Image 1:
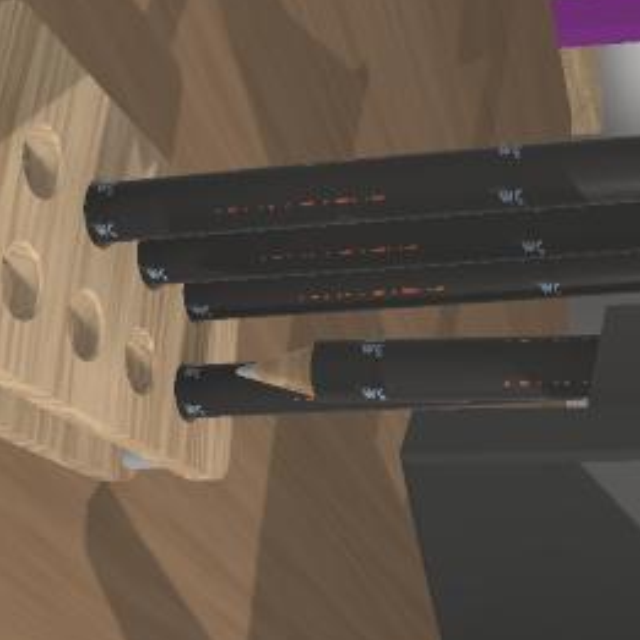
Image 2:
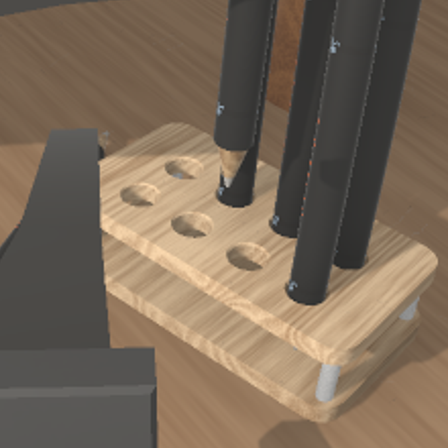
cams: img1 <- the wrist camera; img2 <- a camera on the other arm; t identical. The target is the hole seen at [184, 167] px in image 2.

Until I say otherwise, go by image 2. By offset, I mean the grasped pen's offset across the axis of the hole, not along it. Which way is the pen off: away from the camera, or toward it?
toward
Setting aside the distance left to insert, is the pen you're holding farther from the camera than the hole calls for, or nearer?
Nearer
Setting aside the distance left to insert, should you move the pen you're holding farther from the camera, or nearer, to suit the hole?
Farther
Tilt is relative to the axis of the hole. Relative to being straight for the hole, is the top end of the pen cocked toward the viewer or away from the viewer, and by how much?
Toward the viewer, 3°
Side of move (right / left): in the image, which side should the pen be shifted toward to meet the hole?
Left
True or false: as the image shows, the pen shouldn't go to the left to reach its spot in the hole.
False
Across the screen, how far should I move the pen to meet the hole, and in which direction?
12.8 mm to the left
